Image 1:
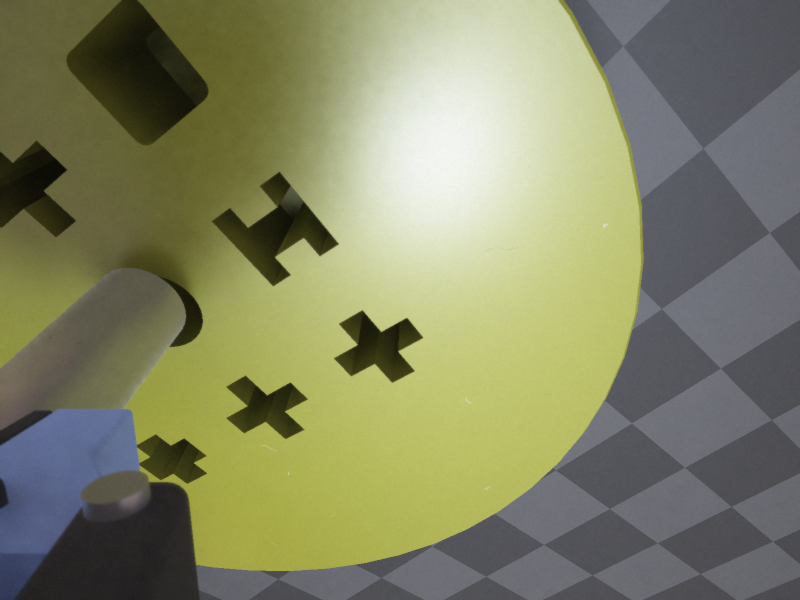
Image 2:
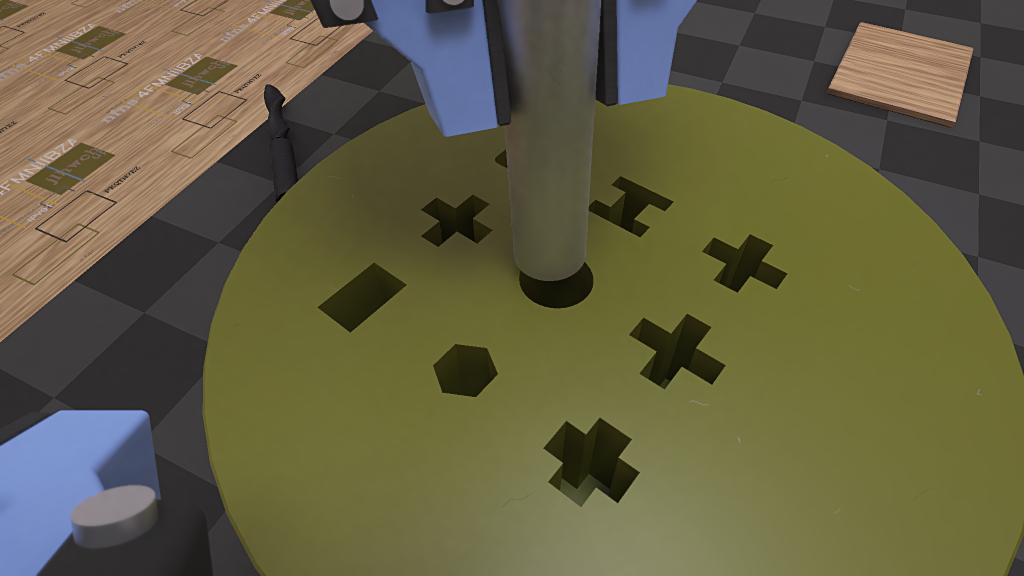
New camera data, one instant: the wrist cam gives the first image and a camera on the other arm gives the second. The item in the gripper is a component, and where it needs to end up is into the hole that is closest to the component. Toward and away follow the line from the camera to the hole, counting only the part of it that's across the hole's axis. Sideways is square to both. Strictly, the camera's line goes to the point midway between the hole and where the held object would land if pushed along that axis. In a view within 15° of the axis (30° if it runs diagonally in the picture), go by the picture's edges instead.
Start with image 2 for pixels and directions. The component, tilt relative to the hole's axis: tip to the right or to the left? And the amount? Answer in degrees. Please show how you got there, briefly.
Tip at [549, 255]
50 mm back along its center line: [548, 56]
If it were straight, that would be at [558, 54]
The difference has a component of 9.9 px to the left
At about 5.97 px/mm, that's 9.9 / 5.97 = 1.7 mm
Its rear end leans asin(1.7 / 50) = 2° that way, so its tip points to the right
So: 2° right
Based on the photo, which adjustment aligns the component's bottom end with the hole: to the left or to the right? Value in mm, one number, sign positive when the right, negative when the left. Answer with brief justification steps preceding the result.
Tip at [549, 255], hole at [556, 278]
Gap along the axis ≈ 3.5 mm
Pushed straight in, it lands at [549, 265]
Its miss has a component of 7.6 px to the left
Scale that way ≈ 4.31 px/mm
Offset = 7.6 / 4.31 = 1.8 mm
So: 1.8
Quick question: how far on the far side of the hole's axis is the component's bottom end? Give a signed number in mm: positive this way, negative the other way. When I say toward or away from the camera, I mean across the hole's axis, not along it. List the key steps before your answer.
Image 2: tip at [549, 255], hole at [556, 278]
Image 1: tip at [144, 304], hole at [159, 312]
Let g be the gap along the axis, d the offset away from image 2's camera, and s the offset to the right in image 2
s ≈ -1.8 mm
In image 2 it looks 5.3 mm out along the axis: 0.65 g + 0.76 d + 0.01 s = 5.3
In image 1 it looks 0.1 mm out along the axis: 0.67 g - 0.69 d - 0.27 s = 0.1
Solving: g = 3.5 mm, d = 4.0 mm
So: 4.0
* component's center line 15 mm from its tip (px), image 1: [99, 352]
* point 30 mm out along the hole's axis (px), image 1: [74, 422]
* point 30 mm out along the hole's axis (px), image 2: [562, 178]
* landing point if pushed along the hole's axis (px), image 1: [152, 294]
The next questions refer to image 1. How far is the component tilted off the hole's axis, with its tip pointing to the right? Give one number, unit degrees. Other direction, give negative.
1
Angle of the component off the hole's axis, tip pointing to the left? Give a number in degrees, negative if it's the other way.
-1
